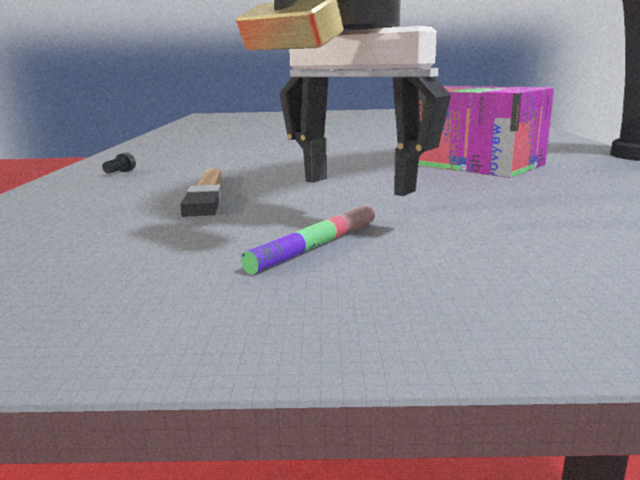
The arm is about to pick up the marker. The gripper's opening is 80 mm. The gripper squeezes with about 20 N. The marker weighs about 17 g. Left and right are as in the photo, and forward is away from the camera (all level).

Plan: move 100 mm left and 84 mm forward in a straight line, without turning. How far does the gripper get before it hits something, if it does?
All the way
